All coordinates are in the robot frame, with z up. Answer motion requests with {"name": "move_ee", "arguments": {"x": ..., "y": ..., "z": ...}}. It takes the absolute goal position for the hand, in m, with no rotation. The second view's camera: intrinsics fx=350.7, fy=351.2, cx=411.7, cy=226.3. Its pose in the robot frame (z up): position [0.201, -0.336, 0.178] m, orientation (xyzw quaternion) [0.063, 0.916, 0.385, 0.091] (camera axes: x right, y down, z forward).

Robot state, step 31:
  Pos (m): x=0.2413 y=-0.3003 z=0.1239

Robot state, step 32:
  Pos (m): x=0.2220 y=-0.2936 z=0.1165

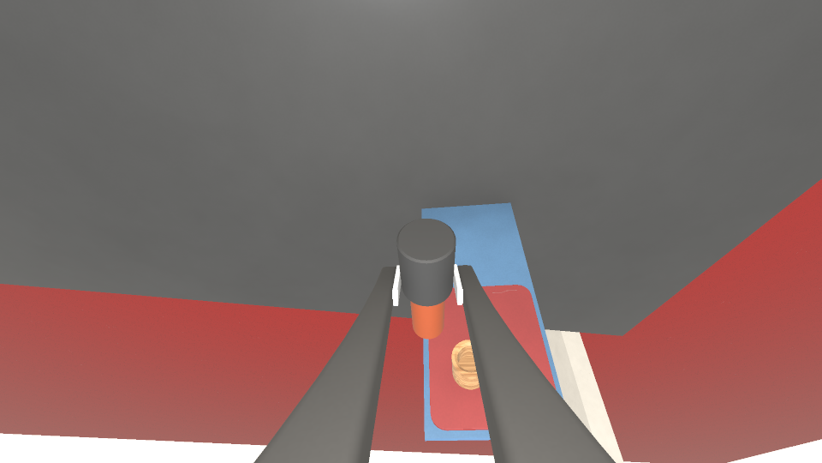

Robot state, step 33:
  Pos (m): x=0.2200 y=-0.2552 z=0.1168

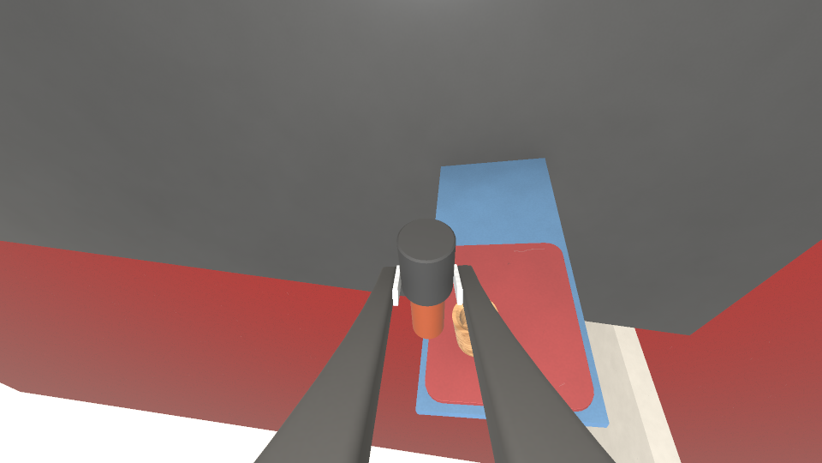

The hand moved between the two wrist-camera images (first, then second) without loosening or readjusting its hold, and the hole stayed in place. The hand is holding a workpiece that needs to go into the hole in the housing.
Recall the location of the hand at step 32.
x=0.2220 y=-0.2936 z=0.1165

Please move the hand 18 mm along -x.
{"name": "move_ee", "arguments": {"x": 0.2020, "y": -0.2552, "z": 0.1168}}
